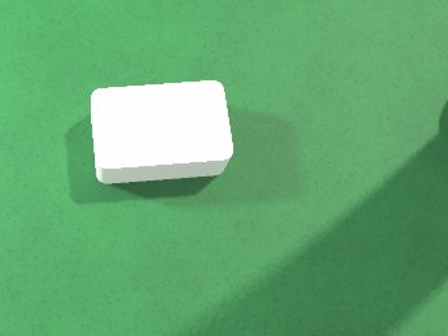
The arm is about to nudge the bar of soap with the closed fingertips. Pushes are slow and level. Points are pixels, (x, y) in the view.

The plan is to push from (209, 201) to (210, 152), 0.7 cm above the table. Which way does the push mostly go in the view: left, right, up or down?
up

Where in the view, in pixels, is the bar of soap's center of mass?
(159, 132)

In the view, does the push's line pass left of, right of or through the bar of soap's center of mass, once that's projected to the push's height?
Right of it

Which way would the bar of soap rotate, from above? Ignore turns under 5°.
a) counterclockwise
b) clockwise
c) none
a
